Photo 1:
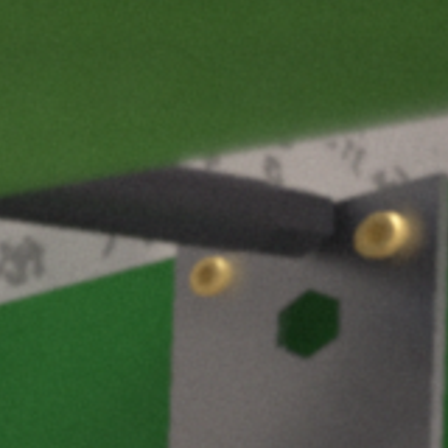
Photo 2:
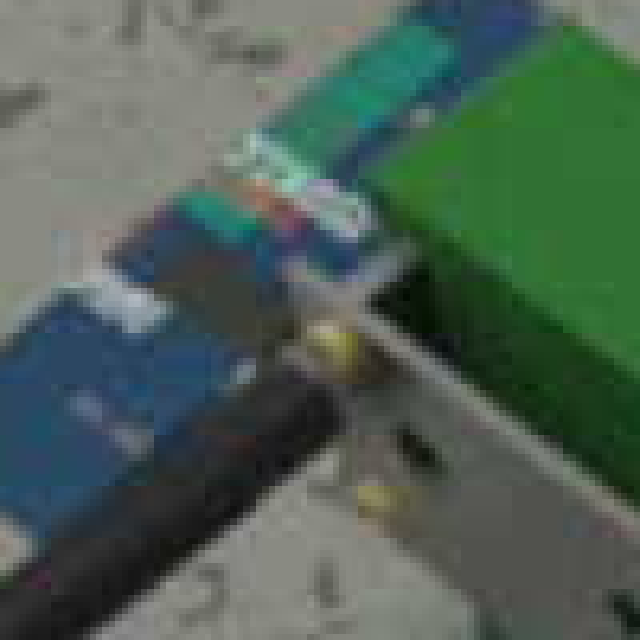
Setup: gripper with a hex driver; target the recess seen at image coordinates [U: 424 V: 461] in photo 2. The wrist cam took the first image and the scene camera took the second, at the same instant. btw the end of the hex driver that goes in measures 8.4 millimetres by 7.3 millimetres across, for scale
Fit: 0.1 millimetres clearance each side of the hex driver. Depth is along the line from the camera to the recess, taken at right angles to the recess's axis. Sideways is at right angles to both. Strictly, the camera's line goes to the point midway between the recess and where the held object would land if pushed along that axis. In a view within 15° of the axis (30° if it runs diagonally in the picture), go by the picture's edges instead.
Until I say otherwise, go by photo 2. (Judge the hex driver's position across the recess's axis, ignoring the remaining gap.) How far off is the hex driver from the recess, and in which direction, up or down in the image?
9 mm up
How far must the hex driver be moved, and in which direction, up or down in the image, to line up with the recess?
9 mm down
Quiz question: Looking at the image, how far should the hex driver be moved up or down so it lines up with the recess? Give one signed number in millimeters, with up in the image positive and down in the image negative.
-9 mm
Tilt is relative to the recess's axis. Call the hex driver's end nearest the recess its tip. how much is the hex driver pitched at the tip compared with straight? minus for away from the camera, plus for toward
-3°
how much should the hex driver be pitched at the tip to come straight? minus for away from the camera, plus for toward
+3°
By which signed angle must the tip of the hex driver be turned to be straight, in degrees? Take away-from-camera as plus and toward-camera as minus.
-3°
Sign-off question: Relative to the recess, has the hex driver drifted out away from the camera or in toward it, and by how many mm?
Out away from the camera, 7 mm
